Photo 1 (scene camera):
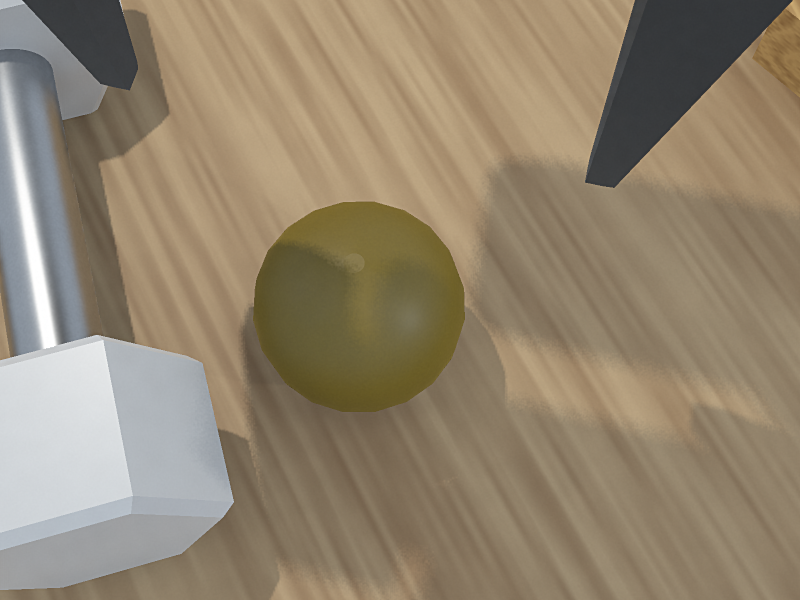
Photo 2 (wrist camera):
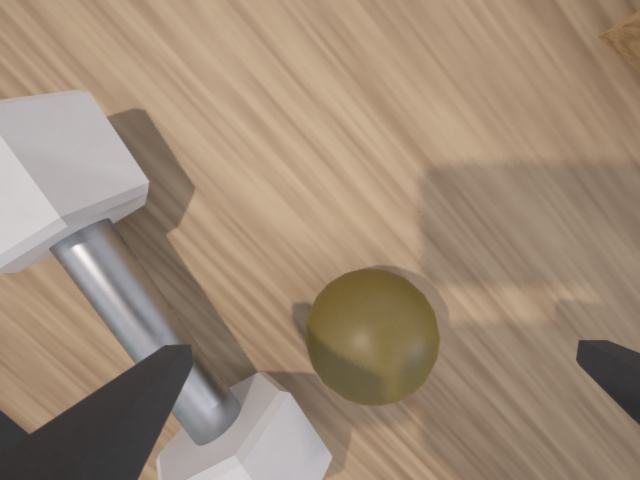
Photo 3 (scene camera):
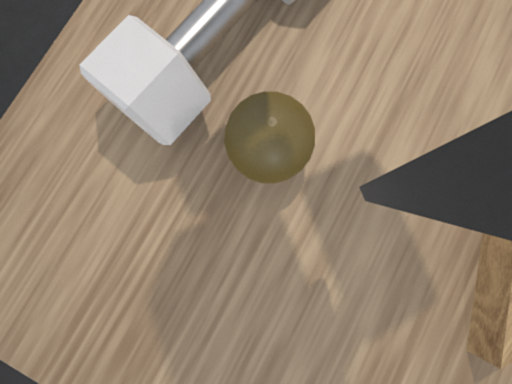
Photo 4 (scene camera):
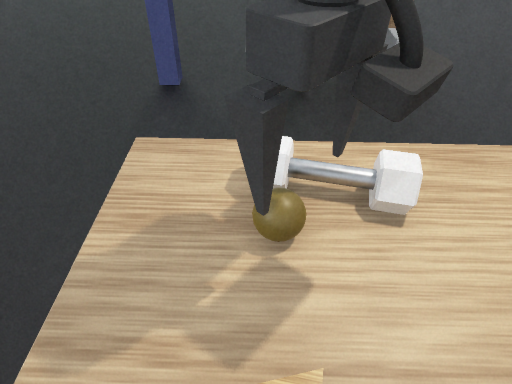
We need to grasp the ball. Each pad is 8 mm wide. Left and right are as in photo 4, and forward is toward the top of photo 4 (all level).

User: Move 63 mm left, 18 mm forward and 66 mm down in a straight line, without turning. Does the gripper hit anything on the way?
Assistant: Yes
